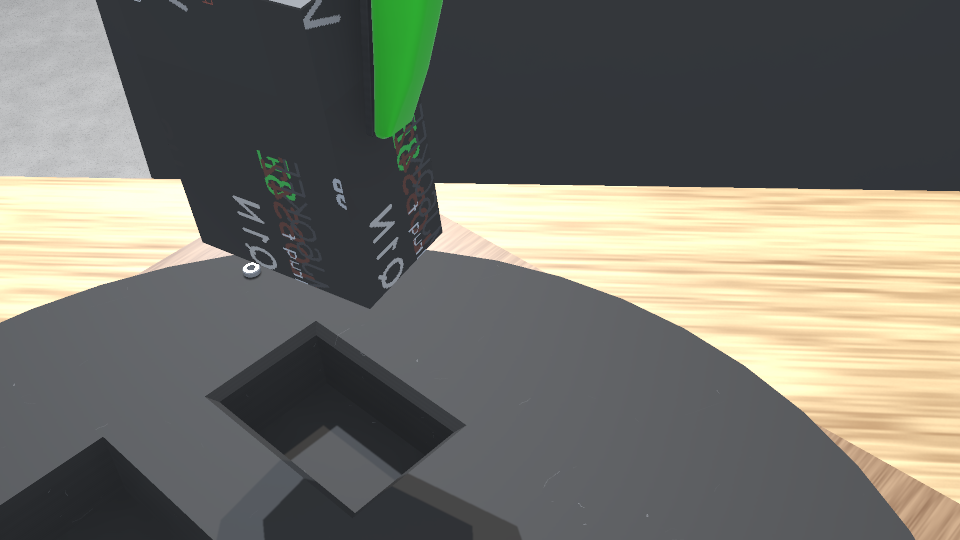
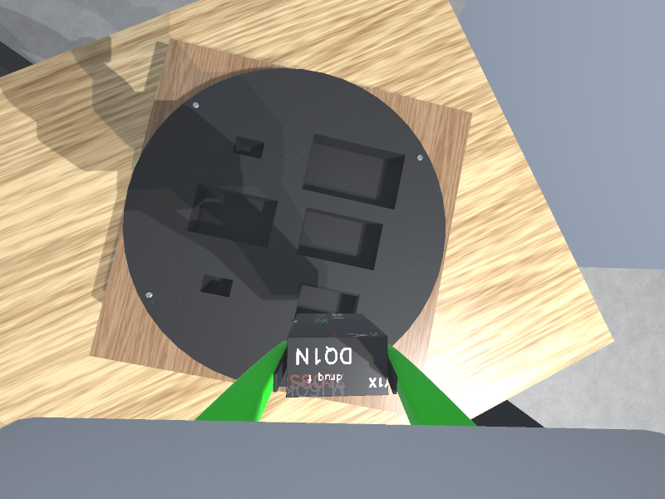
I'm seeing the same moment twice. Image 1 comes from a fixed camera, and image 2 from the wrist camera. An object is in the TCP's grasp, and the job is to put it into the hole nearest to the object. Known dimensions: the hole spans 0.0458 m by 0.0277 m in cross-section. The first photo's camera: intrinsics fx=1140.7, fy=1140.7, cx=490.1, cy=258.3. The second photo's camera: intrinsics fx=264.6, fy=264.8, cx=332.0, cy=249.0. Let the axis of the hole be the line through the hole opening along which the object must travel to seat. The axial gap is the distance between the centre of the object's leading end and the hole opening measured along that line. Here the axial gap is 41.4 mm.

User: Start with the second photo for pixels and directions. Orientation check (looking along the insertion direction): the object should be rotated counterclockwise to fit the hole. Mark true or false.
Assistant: False
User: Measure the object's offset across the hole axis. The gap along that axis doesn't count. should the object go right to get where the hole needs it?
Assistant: no
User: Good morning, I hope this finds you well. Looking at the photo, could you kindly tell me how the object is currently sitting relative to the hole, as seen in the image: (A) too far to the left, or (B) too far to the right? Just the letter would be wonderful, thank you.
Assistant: B
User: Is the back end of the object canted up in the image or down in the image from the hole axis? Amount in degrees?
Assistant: up, 3 degrees
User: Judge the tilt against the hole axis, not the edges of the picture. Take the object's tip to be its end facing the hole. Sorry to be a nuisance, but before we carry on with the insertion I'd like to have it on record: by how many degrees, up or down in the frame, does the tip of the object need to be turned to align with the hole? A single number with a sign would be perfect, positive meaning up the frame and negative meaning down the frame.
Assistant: +3°
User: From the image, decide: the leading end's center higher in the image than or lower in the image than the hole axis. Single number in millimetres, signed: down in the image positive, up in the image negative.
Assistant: 8.2
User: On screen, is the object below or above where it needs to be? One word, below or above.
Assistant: below
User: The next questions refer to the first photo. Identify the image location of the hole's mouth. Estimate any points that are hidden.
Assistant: (332, 410)
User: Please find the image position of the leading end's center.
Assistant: (321, 238)
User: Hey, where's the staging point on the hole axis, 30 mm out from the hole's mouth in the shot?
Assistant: (309, 307)
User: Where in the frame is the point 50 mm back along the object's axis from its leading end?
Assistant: (263, 13)
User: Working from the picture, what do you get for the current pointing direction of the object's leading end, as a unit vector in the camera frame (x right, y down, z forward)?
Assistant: [0.09, 0.74, 0.66]
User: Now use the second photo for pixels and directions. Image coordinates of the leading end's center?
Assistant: (329, 332)
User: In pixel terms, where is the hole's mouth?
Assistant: (325, 307)
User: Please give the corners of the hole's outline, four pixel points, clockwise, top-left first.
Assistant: (301, 285), (357, 296), (350, 330), (293, 319)
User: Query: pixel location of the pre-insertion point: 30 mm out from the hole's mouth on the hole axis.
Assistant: (327, 315)
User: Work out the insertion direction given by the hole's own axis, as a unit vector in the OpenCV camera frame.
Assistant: [-0.06, 0.04, 1.00]
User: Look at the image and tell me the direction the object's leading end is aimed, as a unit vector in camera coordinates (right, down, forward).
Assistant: [-0.07, 0.08, 0.99]
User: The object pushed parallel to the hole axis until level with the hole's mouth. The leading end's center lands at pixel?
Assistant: (327, 318)
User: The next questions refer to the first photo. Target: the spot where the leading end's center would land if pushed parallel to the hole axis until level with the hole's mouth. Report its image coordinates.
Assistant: (351, 384)
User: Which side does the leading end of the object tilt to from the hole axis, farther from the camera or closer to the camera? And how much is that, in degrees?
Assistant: farther, 1 degree
